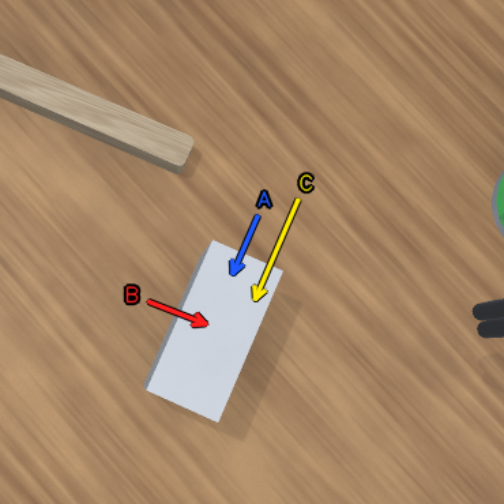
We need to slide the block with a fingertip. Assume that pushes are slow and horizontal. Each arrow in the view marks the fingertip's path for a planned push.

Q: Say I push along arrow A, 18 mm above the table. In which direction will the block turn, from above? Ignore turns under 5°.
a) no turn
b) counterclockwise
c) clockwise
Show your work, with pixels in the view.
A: The push goes from (257, 216) to (232, 273).
In the view, it goes mostly down.
The center of mass is at (208, 332).
The push's line passes through the center of mass.
Pushing down, through the center of mass, slides it with almost no turn.
Answer: a
